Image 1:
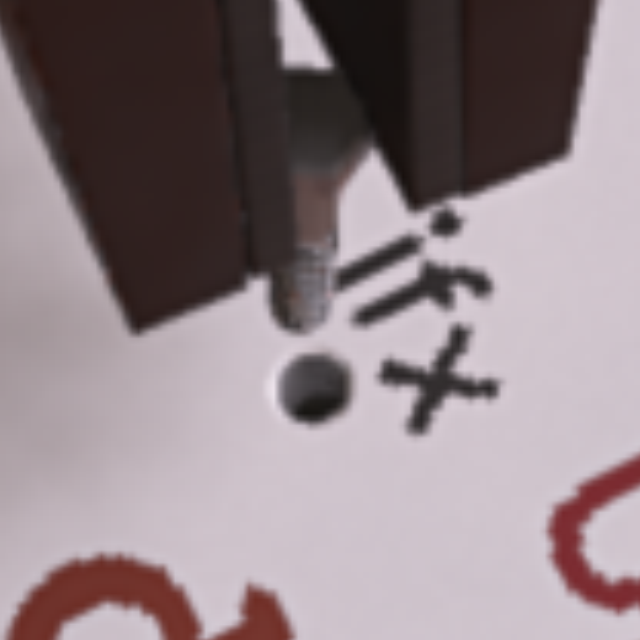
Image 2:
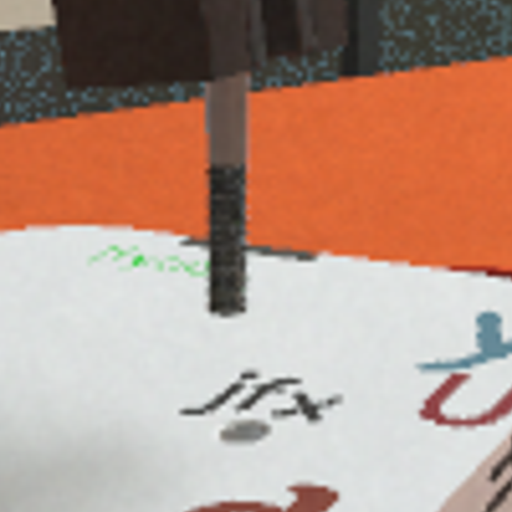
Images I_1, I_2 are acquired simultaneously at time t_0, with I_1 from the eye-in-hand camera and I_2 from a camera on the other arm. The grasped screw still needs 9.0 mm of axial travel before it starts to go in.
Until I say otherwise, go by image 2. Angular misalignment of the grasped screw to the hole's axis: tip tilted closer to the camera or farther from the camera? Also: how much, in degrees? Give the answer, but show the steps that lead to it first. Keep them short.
If it were straight, the grasped screw would be seen about 69° from end-on
It's seen about 74° from end-on
Its back end leans 74 - 69 = 5° farther from the camera, so its tip points closer to the camera
So: Closer, 5°
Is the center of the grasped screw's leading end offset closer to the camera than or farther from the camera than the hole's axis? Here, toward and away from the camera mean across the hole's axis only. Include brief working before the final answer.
Image 2: tip at (227, 311), hole at (241, 431)
Image 1: tip at (300, 305), hole at (311, 386)
Let g be the gap along the axis, d the offset away from image 2's camera, and s the offset to the right in image 2
s ≈ -0.6 mm
In image 2 it looks 8.6 mm out along the axis: 0.91 g + 0.41 d = 8.6
In image 1 it looks 0.4 mm across the axis (right is positive): 0.75 d + 0.66 s = 0.4
Solving: g = 9.0 mm, d = 1.1 mm
So: Farther
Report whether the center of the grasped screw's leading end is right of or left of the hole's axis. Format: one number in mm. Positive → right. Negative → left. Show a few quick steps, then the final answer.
Tip at (227, 311), hole at (241, 431)
Gap along the axis ≈ 9.0 mm
Pushed straight in, it lands at (233, 425)
Its miss has a component of 7.9 px left
Scale that way ≈ 13.72 px/mm
Offset = 7.9 / 13.72 = 0.6 mm
So: -0.6
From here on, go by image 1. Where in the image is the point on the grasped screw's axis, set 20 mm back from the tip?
(308, 126)
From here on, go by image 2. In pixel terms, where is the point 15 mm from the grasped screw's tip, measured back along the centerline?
(226, 106)
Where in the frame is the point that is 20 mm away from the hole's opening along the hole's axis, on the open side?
(227, 168)
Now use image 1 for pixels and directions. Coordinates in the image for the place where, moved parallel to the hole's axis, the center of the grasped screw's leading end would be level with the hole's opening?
(314, 362)
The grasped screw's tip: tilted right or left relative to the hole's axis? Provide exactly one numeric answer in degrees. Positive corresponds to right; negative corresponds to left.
-6
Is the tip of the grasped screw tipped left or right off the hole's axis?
Left
